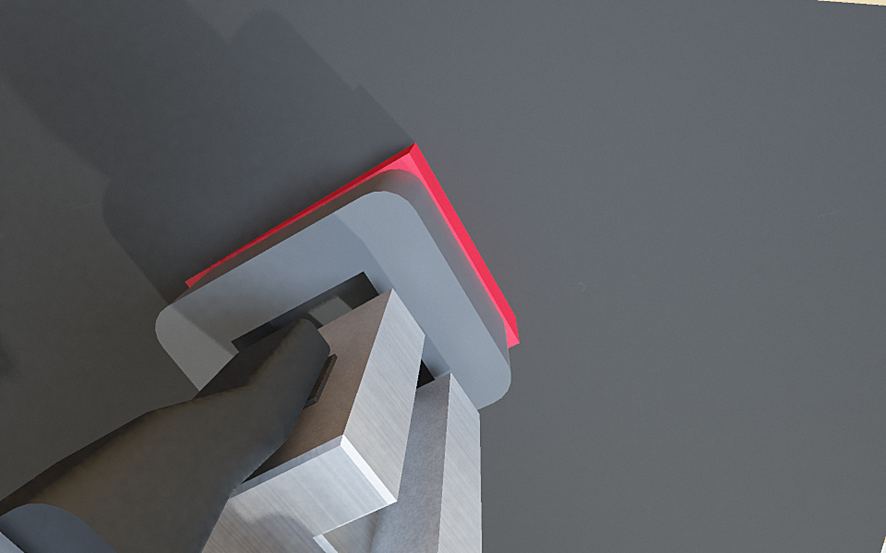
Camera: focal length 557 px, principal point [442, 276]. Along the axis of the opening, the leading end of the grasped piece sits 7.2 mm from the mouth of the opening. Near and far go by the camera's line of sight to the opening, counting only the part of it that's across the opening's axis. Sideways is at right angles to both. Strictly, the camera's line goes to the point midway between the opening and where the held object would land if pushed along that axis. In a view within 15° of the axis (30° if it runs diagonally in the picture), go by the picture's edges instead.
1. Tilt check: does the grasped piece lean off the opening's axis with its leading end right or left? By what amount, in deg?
0 degrees
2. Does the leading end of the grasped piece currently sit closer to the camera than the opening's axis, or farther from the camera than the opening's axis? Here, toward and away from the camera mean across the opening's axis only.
closer
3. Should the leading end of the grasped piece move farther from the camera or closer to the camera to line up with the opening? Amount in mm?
farther, 3.2 mm
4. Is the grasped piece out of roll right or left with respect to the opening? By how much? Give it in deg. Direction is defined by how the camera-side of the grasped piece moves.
left, 2 degrees
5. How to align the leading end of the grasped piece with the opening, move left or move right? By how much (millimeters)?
left, 8.6 mm
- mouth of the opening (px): [340, 370]
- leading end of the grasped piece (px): [370, 386]
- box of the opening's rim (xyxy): [231, 279, 446, 449]
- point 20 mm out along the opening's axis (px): [320, 416]
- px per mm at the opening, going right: 3.8
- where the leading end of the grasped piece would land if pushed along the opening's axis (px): [375, 370]
